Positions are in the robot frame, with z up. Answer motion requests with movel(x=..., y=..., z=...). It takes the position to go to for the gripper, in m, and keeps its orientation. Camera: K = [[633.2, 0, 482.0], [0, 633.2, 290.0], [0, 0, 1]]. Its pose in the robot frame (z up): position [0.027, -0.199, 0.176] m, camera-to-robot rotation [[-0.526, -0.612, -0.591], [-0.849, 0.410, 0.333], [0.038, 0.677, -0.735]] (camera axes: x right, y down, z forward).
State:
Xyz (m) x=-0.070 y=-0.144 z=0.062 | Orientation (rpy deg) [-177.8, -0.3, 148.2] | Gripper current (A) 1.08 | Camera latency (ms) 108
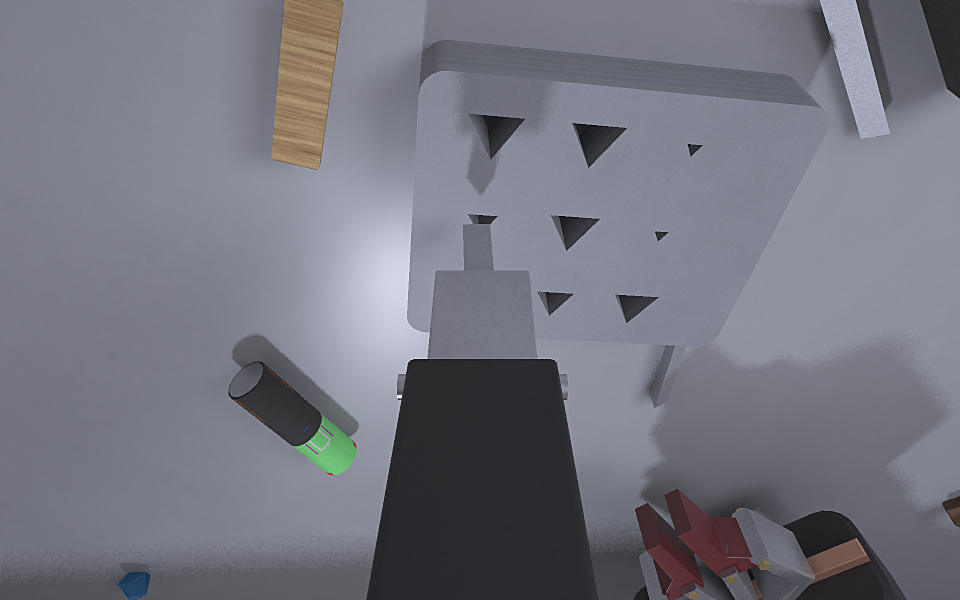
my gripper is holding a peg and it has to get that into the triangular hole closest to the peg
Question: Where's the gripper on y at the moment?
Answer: -0.144 m
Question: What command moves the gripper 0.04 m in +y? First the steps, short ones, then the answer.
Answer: Now at x=-0.070 y=-0.144 z=0.062
Move by x=0.000 y=0.040 z=0.000
x: -0.070 + 0.000 = -0.070
y: -0.144 + 0.040 = -0.104
z: 0.062 + 0.000 = 0.062
=> movel(x=-0.070, y=-0.104, z=0.062)
